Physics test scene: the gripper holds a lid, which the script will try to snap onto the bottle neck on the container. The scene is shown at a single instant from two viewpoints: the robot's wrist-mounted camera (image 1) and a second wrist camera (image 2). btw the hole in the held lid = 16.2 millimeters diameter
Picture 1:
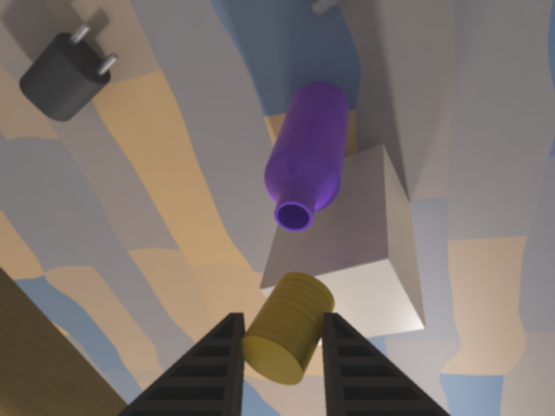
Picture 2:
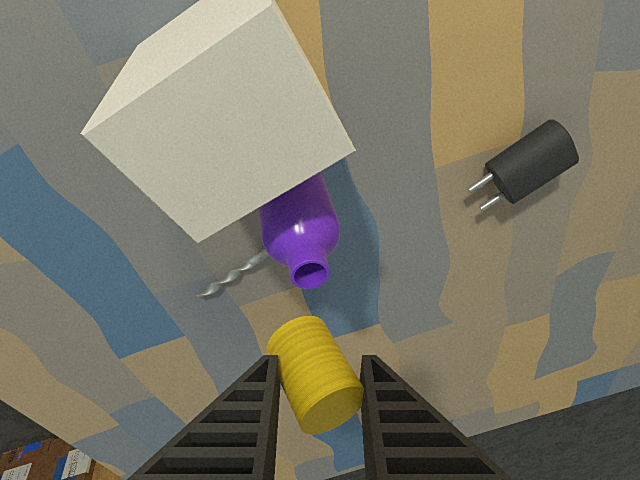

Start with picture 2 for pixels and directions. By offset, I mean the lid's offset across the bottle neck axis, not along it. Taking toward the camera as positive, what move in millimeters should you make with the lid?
-5.8 mm
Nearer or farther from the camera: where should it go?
farther
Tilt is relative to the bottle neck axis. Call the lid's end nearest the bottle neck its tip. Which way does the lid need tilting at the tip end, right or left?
Right
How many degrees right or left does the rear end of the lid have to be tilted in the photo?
15° left.
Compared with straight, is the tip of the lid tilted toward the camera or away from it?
The tip is tilted 3° toward the camera.
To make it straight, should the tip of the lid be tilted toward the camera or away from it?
The tip should be tilted 3° away from the camera.
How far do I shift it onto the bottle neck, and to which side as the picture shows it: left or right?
8.7 mm to the right
